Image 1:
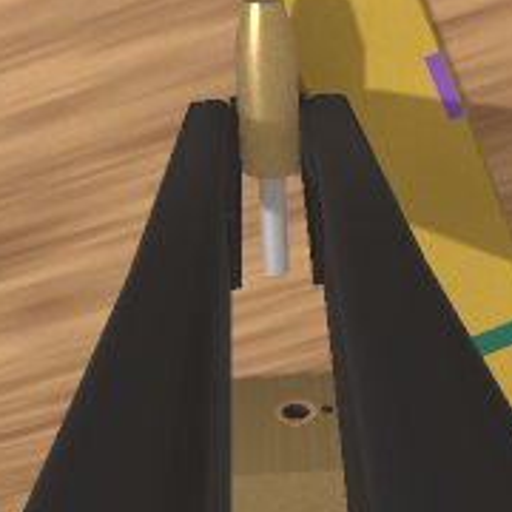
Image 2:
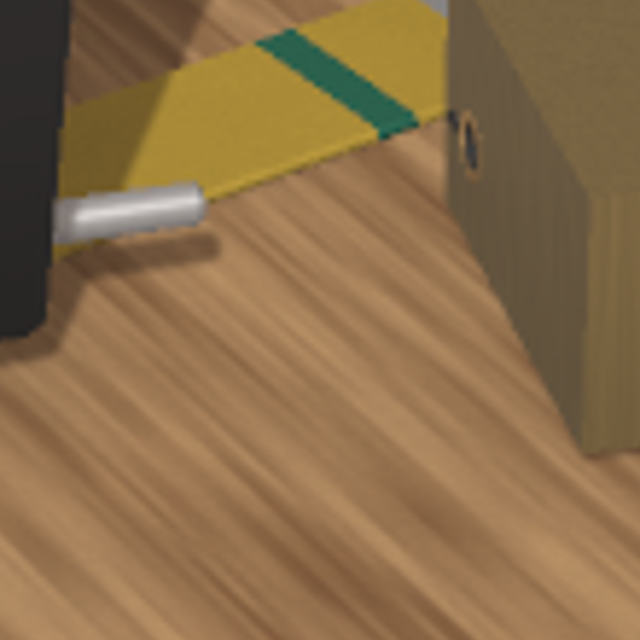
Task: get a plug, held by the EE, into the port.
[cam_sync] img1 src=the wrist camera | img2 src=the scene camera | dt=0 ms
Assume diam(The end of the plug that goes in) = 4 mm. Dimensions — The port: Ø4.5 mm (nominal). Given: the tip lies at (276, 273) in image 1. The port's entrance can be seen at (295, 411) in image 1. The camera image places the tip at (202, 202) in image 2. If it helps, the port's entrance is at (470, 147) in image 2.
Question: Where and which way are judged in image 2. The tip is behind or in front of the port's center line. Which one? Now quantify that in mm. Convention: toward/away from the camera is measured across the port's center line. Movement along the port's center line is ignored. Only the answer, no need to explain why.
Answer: in front, 1 mm
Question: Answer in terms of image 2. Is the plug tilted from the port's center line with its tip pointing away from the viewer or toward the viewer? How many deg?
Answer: 0 degrees
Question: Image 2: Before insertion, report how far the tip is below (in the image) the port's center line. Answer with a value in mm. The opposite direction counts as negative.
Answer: +2
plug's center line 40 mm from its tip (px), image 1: (263, 23)
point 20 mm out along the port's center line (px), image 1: (291, 308)
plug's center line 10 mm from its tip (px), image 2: (96, 217)
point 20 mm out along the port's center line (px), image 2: (260, 176)
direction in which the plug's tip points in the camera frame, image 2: [0.97, -0.16, 0.17]
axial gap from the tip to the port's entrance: 26 mm
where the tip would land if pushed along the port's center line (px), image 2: (476, 164)
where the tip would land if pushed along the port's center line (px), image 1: (283, 409)
